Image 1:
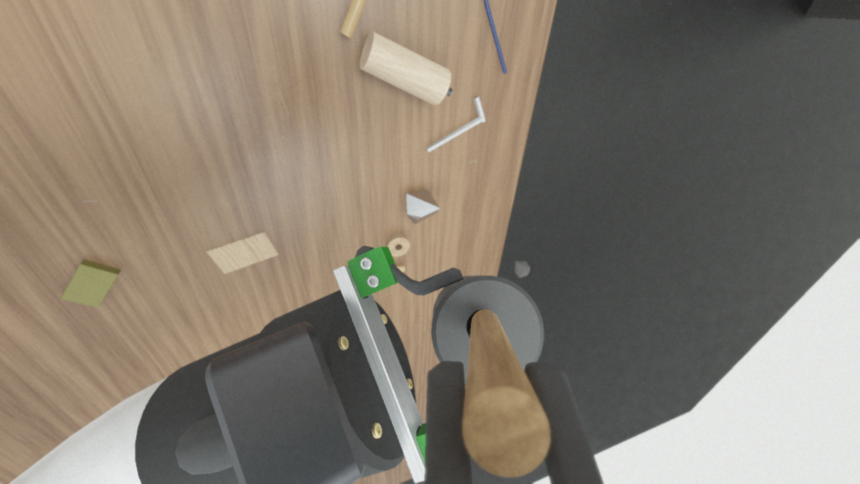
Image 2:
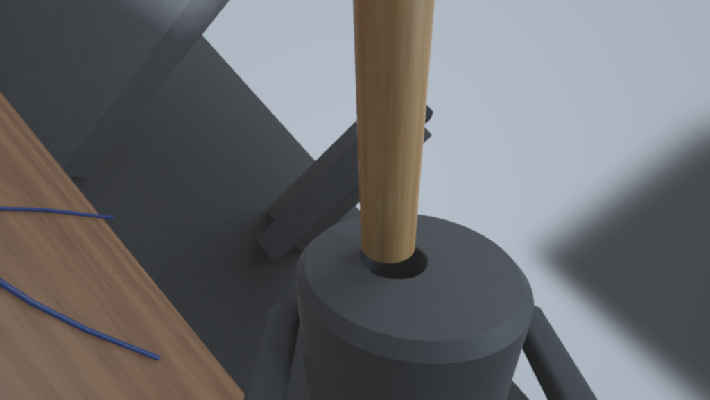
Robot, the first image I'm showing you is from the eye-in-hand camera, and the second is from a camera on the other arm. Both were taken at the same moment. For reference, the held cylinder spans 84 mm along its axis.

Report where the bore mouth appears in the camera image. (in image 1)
(482, 326)
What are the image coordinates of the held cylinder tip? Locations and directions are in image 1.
(485, 323)
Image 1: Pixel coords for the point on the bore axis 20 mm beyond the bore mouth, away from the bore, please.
(491, 336)
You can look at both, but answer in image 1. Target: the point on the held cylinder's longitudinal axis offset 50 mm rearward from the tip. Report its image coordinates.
(491, 357)
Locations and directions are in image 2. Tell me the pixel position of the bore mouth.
(393, 257)
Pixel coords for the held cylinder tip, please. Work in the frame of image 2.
(387, 245)
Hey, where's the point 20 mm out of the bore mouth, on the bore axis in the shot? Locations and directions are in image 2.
(400, 152)
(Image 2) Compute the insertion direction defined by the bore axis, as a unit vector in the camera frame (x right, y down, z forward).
[0.00, 0.93, 0.37]
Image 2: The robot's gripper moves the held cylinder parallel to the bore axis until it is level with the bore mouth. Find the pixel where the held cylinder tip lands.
(387, 254)
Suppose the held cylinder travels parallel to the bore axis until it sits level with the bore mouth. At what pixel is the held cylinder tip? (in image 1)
(484, 322)
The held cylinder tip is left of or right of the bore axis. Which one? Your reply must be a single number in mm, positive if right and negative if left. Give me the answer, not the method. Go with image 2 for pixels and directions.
-1.3
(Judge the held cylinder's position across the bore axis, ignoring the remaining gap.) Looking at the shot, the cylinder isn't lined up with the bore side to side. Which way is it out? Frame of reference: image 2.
Left
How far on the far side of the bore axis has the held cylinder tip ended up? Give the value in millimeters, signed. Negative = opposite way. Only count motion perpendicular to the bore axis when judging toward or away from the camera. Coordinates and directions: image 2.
1.0
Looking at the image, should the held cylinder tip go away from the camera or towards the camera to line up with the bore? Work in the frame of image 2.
towards
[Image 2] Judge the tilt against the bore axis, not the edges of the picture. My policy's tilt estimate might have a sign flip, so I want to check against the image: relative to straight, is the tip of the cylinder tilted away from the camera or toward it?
The tip is tilted away from the camera.
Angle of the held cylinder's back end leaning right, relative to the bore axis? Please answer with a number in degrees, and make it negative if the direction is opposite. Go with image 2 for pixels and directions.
-1.2
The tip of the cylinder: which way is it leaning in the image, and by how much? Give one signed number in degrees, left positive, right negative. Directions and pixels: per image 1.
-6.7°
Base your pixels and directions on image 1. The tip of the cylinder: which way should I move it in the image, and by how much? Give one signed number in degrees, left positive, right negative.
6.7°
